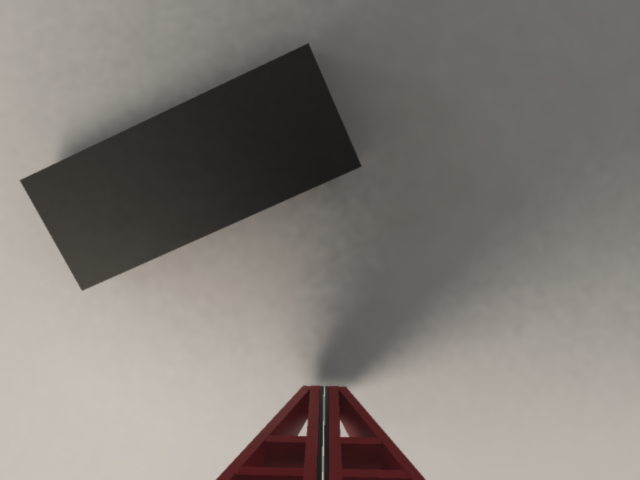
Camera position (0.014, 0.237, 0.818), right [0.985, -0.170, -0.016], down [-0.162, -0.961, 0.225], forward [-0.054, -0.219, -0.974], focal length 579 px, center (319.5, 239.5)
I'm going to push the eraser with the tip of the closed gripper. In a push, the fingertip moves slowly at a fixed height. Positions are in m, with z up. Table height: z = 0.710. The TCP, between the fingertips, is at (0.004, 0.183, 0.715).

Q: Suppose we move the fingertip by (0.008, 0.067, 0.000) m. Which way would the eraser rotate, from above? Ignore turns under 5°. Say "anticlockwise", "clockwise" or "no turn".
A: anticlockwise

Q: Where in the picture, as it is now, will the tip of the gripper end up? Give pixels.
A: (302, 32)

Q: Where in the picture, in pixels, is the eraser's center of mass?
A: (197, 169)
